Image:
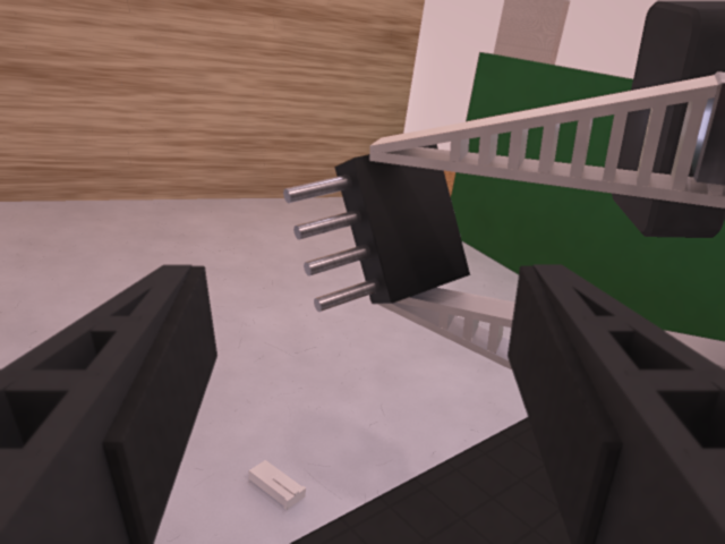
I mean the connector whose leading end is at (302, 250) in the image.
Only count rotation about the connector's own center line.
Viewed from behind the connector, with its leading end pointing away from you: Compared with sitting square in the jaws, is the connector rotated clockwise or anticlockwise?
clockwise
